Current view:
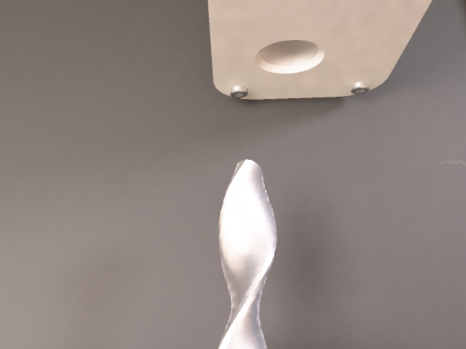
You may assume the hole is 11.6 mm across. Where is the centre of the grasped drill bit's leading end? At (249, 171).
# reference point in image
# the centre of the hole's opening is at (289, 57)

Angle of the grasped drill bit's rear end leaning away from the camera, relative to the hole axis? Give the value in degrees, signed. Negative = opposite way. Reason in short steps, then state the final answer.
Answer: Leading end at (249, 171)
20 mm back along its center line: (246, 282)
If it were straight, that would be at (255, 283)
The difference has a component of 1.3 px towards the camera
At about 0.72 px/mm, that's 1.3 / 0.72 = 1.8 mm
Its rear end leans asin(1.8 / 20) = 5° that way, so its leading end points away from the camera
Answer: -5
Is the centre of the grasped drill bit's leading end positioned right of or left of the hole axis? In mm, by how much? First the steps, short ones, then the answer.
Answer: Leading end at (249, 171), hole at (289, 57)
Gap along the axis ≈ 25.2 mm
Pushed straight in, it lands at (243, 45)
Its miss has a component of 45.1 px left
Scale that way ≈ 5.11 px/mm
Offset = 45.1 / 5.11 = 8.8 mm
Answer: Left, 8.8 mm
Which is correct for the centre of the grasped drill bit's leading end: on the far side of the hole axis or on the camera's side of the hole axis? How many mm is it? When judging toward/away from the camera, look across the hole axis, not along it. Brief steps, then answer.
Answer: Leading end at (249, 171), hole at (289, 57)
Gap along the axis ≈ 25.2 mm
Pushed straight in, it lands at (243, 45)
Its miss has a component of 15.6 px towards the camera
Scale that way ≈ 2.49 px/mm
Offset = 15.6 / 2.49 = 6.3 mm
Answer: Camera's side, 6.3 mm
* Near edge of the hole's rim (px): (289, 43)
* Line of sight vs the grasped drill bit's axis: 68 degrees
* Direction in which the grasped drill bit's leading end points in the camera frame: [0.03, -0.93, 0.37]
